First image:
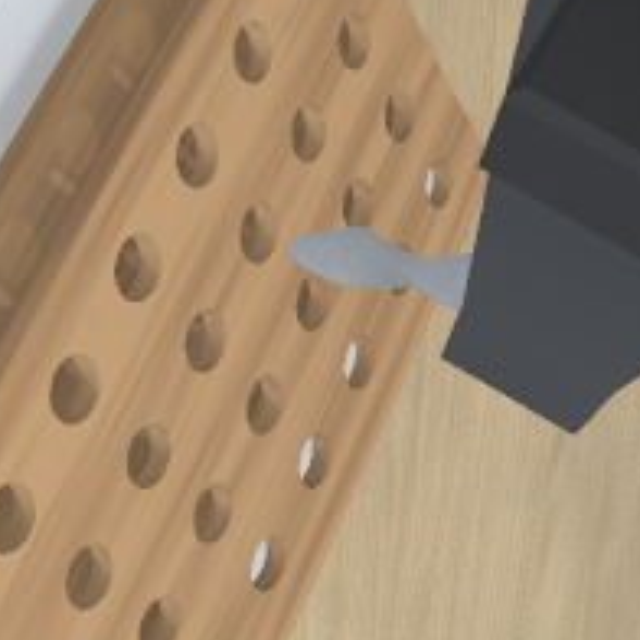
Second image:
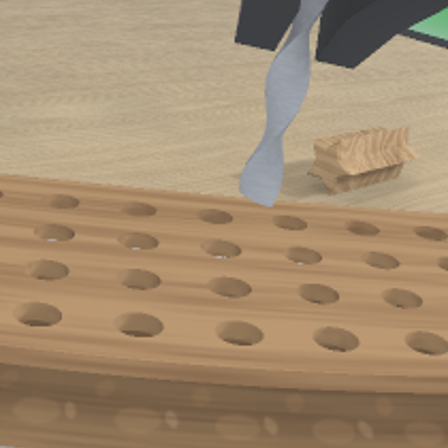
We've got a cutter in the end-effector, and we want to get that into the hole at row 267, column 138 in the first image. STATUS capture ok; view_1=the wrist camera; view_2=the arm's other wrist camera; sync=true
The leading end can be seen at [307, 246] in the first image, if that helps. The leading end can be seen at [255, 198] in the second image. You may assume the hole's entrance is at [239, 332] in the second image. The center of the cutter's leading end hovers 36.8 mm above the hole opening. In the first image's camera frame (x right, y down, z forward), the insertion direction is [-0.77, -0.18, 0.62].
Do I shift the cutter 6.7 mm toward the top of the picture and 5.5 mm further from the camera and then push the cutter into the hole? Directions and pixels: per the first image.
No. That move goes the wrong way. Tilt the cutter's back end 4° toward the top of the picture and 5° further from the camera, pivoting on its leading end. Move the cutter 6.7 mm toward the bottom of the picture and 5.5 mm further from the camera. Then push it straight in.
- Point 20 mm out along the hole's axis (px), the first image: [233, 281]
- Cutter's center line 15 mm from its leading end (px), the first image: [388, 264]
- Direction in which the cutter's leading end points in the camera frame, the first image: [-0.70, -0.25, 0.67]
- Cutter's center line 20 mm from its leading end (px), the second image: [280, 108]
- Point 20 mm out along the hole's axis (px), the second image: [253, 255]
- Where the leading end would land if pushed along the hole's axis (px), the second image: [229, 349]
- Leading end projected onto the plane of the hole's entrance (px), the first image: [121, 224]
